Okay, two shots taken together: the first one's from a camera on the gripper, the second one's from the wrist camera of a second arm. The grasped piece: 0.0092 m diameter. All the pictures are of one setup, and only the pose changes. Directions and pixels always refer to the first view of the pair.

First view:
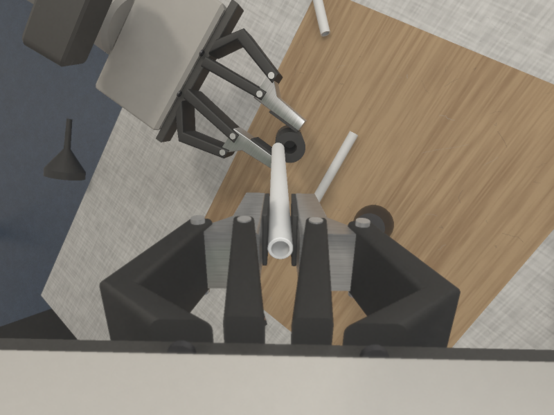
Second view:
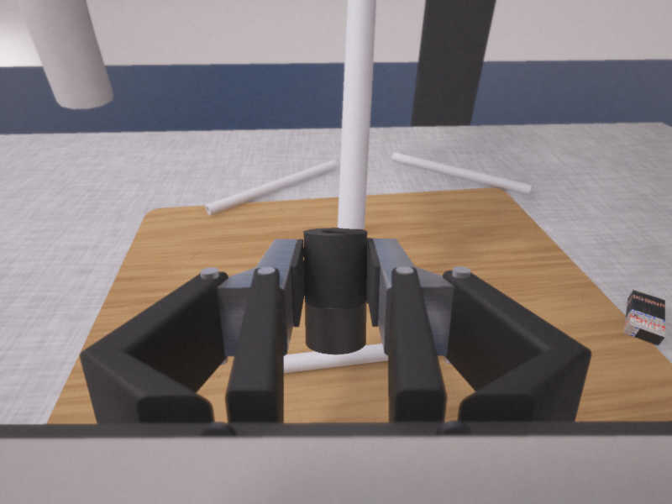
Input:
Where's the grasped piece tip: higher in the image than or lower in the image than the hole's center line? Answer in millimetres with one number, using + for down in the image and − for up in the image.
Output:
0.4

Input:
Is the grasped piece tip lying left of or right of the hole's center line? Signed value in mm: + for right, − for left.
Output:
-8.8
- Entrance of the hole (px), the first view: [290, 147]
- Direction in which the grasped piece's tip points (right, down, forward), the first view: [0.00, -0.43, 0.90]

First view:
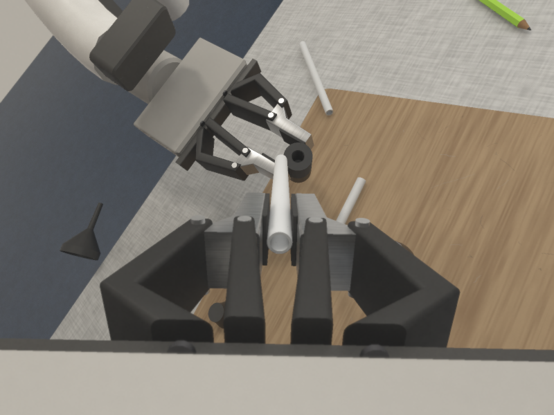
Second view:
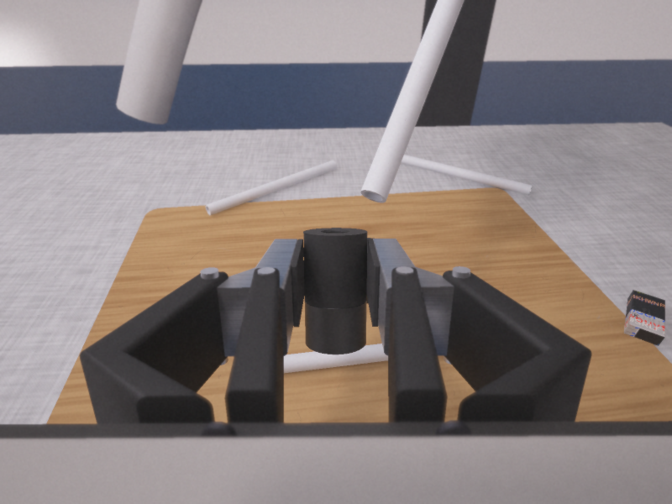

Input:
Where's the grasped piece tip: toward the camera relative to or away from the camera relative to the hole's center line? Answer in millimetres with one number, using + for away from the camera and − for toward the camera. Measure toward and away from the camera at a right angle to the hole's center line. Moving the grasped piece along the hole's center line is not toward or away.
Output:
-5.5

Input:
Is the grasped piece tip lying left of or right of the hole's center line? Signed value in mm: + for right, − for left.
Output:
-13.2
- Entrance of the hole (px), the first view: [298, 156]
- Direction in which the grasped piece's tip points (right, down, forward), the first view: [0.02, -0.35, 0.94]

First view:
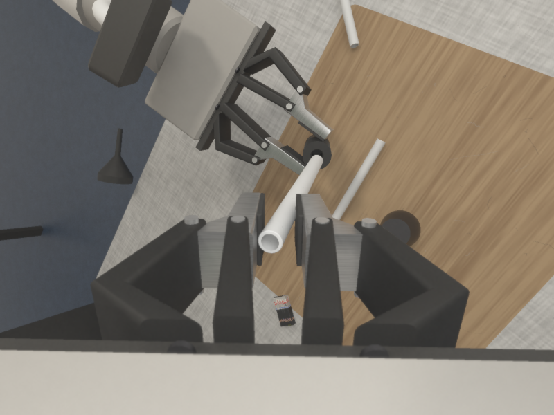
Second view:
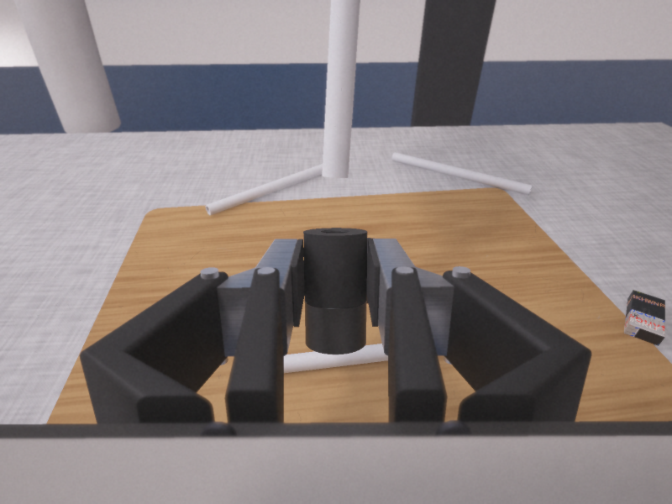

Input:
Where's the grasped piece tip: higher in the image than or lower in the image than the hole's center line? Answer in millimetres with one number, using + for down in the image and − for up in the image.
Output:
0.0

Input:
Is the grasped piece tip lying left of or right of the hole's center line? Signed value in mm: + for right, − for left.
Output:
0.0
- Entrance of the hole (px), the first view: [316, 155]
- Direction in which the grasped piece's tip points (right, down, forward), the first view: [0.23, -0.34, 0.91]
